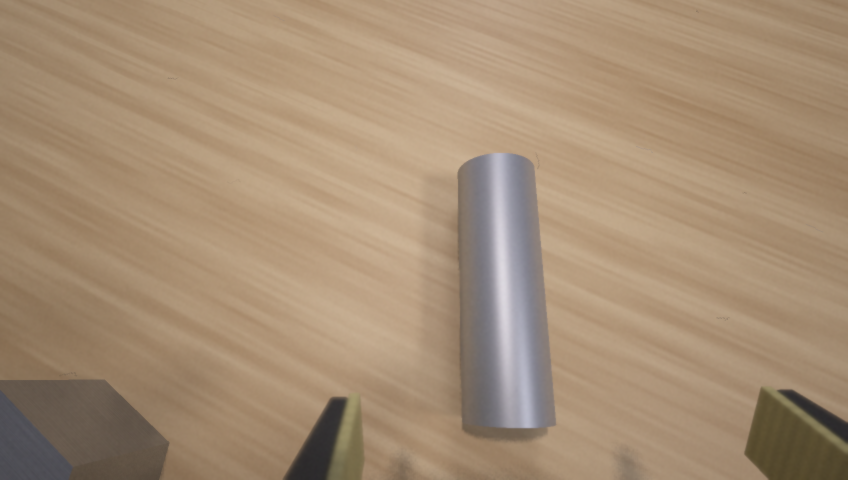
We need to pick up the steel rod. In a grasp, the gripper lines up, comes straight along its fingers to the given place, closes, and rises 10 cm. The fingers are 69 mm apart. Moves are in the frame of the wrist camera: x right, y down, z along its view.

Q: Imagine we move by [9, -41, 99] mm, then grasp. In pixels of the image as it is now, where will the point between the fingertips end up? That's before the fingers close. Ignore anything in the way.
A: [500, 220]

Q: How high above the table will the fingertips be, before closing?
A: 7 mm

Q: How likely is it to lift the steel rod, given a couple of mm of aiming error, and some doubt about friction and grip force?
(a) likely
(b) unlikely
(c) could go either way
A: a

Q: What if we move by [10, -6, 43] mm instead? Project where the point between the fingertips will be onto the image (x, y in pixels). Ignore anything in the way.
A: [541, 333]

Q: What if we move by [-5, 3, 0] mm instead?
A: [527, 438]

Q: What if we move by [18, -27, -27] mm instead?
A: [796, 287]

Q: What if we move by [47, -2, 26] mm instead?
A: [717, 365]
